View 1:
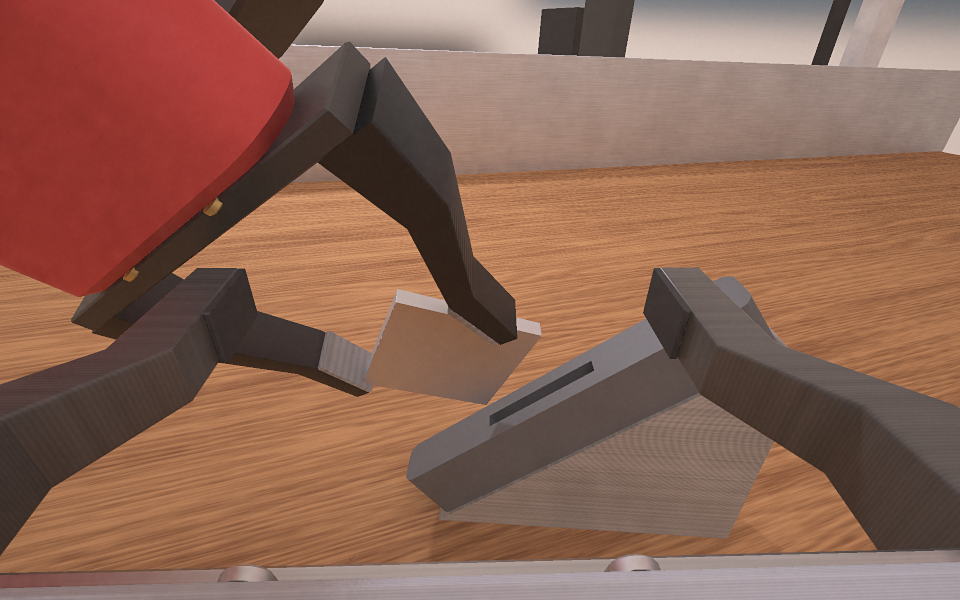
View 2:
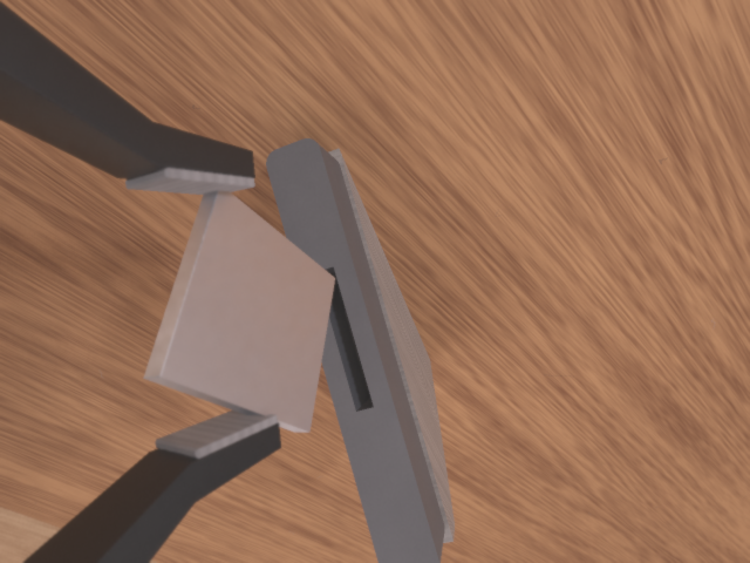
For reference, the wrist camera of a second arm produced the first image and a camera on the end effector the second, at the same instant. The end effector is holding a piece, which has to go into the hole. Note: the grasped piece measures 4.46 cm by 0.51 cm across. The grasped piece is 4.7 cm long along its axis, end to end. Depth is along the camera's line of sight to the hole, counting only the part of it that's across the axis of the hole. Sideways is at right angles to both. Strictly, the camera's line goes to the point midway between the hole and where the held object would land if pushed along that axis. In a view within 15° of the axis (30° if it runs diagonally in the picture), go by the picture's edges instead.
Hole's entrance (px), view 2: [344, 338]
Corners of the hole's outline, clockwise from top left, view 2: [316, 272], [333, 266], [373, 407], [356, 411]
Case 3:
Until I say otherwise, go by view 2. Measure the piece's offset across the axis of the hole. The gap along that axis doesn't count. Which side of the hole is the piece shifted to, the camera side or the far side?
The far side, 3.5 mm.
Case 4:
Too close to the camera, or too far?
Too far.
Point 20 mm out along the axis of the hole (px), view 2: [325, 346]
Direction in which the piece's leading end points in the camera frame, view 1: [0.92, 0.23, 0.31]
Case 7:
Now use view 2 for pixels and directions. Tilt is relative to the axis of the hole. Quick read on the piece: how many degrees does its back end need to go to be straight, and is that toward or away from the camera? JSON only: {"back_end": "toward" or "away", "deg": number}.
{"back_end": "toward", "deg": 9.3}
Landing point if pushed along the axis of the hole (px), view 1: [540, 400]
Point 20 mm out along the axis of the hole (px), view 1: [507, 358]
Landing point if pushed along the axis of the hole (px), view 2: [334, 343]
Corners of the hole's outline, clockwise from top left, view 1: [489, 415], [591, 360], [594, 370], [489, 426]
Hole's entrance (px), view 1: [538, 394]
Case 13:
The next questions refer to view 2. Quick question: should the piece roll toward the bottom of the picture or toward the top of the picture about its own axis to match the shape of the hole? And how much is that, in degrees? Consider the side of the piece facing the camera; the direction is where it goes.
Up, 12.5°
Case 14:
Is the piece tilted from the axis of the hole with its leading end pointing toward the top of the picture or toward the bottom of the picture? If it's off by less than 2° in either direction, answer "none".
Down
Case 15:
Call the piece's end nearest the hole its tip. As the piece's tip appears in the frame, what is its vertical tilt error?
Tip tilted down
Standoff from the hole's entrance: 18.1 mm
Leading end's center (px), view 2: [316, 350]
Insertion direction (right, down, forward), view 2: [0.22, -0.02, 0.98]
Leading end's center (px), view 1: [511, 367]
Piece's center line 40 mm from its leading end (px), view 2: [208, 287]
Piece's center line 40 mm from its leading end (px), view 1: [398, 344]
